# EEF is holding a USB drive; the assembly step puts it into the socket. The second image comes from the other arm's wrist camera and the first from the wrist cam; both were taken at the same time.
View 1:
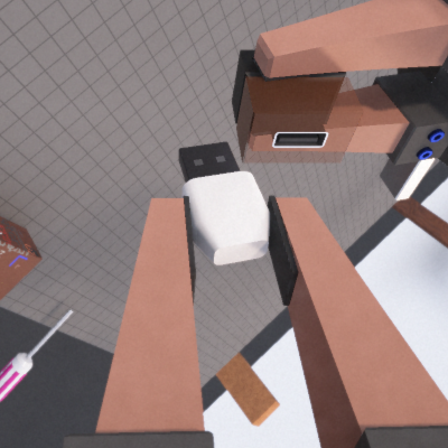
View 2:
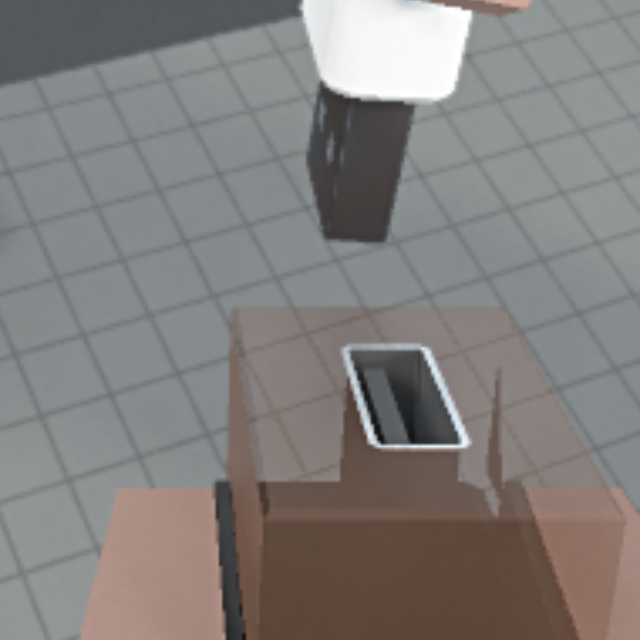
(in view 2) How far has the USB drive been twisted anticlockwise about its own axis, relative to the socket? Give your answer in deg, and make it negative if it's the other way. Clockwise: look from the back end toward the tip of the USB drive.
1

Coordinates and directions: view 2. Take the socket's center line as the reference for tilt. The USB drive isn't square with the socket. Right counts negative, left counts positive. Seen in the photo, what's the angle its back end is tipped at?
-7°

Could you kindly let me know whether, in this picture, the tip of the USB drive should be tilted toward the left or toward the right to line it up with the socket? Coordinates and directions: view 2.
The tip should be tilted toward the right.

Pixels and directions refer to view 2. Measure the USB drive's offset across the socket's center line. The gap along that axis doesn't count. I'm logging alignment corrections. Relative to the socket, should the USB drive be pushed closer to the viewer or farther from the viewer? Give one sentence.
It should be pushed closer to the viewer.

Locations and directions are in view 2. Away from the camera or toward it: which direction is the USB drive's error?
Away from the camera.

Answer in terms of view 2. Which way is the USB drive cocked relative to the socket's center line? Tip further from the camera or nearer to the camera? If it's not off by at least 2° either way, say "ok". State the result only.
further

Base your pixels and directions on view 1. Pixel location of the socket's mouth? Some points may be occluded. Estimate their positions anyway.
(300, 139)

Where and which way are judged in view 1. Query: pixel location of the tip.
(202, 150)

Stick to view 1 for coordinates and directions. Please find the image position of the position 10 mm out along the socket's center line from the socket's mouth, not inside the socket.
(309, 171)

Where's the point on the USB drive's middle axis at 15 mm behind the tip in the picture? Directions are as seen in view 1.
(220, 197)

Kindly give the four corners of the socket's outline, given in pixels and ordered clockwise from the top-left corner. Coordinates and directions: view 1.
(277, 133), (327, 133), (321, 146), (273, 146)

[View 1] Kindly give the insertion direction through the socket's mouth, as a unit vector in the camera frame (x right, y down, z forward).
[-0.02, -0.73, 0.69]

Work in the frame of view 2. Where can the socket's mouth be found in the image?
(401, 393)

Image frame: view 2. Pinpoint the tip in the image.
(343, 201)

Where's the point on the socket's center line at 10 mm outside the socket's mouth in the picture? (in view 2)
(414, 237)

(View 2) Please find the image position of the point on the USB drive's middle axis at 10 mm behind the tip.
(367, 79)

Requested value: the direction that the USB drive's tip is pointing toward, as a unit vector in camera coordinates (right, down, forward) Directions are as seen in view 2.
[-0.08, 0.82, 0.56]

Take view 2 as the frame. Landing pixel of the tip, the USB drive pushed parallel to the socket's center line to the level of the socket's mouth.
(341, 243)

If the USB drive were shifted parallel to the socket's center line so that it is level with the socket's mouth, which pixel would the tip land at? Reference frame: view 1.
(201, 140)

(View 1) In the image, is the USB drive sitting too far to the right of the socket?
No

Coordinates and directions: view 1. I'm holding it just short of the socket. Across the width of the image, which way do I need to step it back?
To the right.
